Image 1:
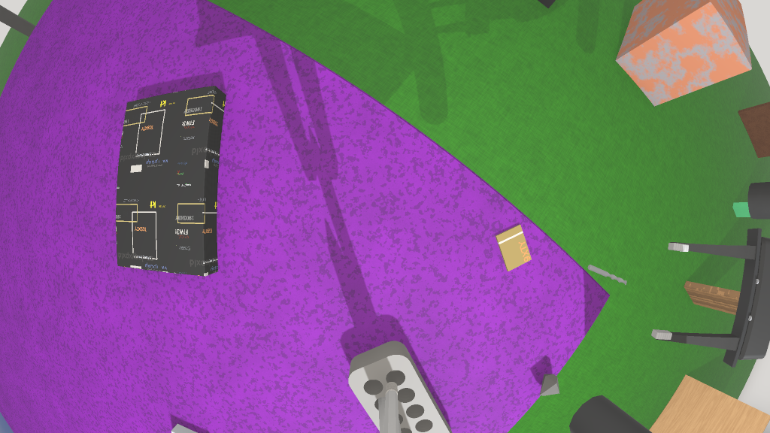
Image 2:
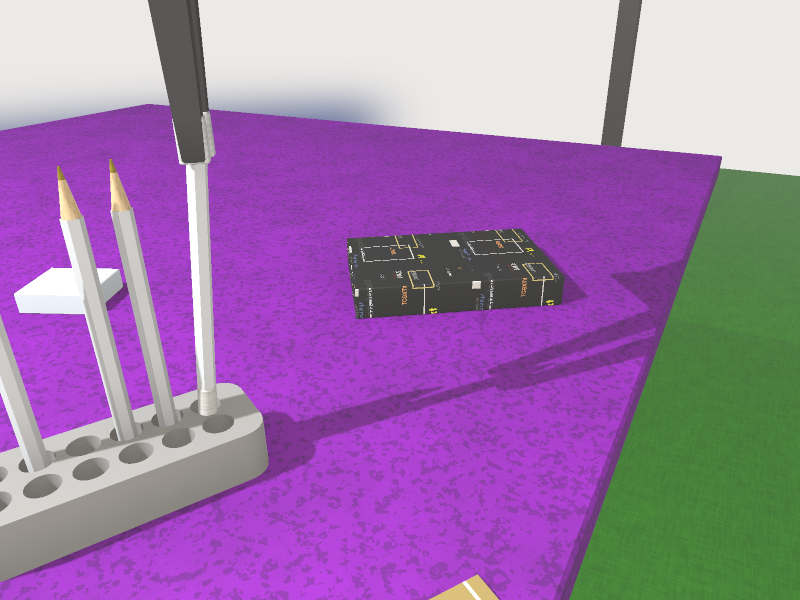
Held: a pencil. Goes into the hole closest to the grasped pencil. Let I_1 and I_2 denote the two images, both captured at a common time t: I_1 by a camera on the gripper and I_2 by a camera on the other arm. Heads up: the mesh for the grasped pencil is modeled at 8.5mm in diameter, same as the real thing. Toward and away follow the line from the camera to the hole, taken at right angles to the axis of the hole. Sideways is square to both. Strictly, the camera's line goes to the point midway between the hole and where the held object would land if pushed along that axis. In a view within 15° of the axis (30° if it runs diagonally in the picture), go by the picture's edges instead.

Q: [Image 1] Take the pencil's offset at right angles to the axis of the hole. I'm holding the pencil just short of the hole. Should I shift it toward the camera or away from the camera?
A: I should shift it toward the camera.

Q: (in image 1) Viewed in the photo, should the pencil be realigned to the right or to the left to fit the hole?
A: Right

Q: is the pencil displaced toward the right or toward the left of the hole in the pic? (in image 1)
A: toward the left

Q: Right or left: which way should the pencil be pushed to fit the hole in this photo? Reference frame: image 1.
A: It should be pushed to the right.

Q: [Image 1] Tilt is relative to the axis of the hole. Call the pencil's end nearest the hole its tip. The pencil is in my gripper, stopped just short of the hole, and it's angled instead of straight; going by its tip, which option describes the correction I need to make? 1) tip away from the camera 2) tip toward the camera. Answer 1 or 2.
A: 2

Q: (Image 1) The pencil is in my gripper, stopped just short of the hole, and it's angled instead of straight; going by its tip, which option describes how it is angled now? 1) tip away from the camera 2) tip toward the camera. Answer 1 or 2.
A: 1

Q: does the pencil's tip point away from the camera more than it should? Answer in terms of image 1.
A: yes

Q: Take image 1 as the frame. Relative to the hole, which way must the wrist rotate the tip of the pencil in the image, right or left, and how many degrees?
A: Left, 3.1 degrees
